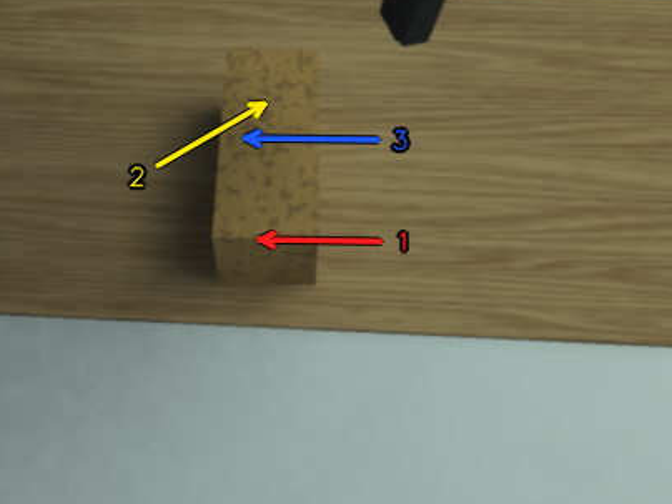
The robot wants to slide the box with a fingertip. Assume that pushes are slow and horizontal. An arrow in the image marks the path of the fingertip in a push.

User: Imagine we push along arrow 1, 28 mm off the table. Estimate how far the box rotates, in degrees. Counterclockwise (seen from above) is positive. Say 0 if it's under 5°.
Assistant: -27
